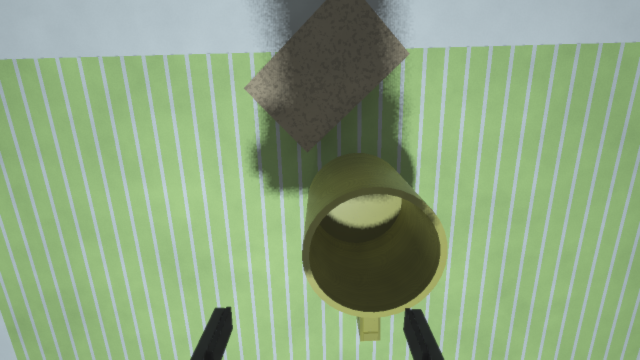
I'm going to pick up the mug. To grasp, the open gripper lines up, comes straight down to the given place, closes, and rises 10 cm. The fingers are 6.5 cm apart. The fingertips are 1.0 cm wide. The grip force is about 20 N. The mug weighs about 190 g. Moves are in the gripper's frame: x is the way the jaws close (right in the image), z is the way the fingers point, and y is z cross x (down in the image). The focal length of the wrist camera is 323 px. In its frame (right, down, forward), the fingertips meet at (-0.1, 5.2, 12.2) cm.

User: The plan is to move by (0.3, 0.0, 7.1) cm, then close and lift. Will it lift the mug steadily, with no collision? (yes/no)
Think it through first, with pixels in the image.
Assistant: Open fingertips: (268, 235) and (378, 236)
Their height above the table: 5.2 cm
Way in: clear.
The fingers overlap it by 3.1 cm from their tips.
Width at the pads: 0.3 cm
Once gripped, the pads press on it about 10° from head-on.
Weight: about 190 g
Center of mass: (362, 228), 3.4 cm horizontally from the middle of where it's gripped
The pads can hold that.
Answer: yes
